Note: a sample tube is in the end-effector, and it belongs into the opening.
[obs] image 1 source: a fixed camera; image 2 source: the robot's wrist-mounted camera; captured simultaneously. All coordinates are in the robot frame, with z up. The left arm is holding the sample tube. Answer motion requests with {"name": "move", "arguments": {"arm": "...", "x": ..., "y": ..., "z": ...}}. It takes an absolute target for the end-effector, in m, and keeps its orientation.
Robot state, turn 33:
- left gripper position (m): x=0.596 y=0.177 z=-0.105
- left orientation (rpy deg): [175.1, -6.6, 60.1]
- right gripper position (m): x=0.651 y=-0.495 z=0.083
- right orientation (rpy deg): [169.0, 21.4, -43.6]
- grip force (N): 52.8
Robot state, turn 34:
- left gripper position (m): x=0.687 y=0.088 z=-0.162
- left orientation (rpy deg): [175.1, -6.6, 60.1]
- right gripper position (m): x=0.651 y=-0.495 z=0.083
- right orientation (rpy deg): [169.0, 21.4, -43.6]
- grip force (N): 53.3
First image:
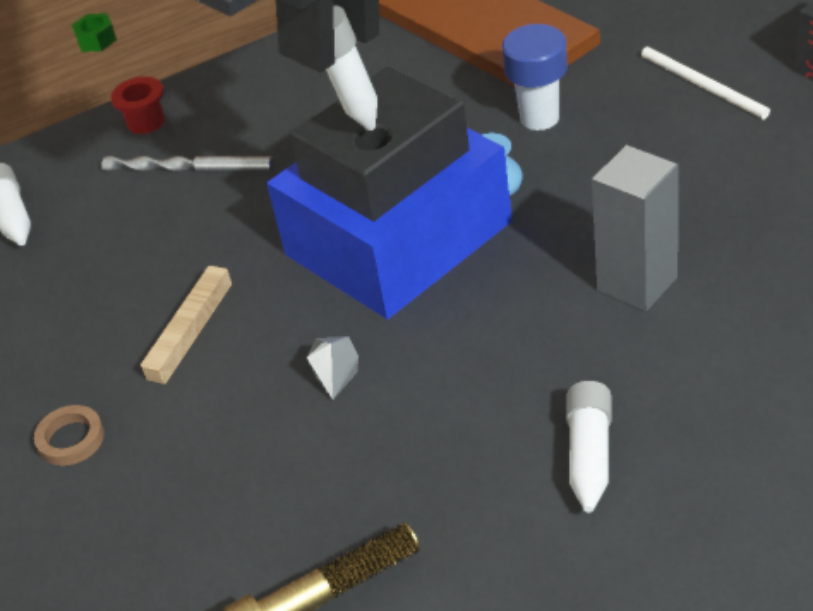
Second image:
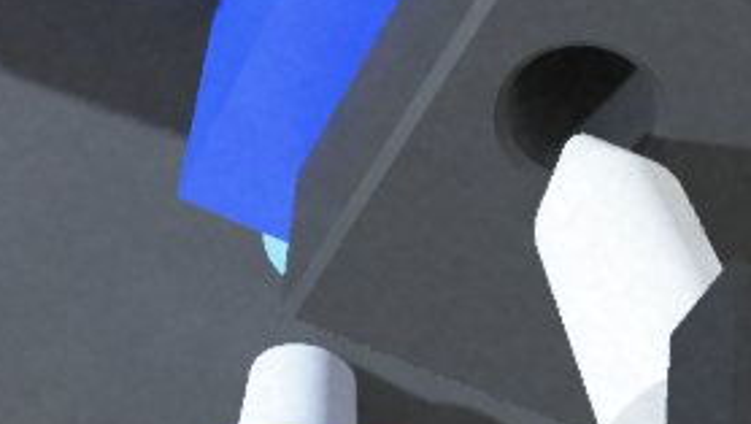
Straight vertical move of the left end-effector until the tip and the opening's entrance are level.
{"name": "move", "arguments": {"arm": "left", "x": 0.687, "y": 0.088, "z": -0.167}}
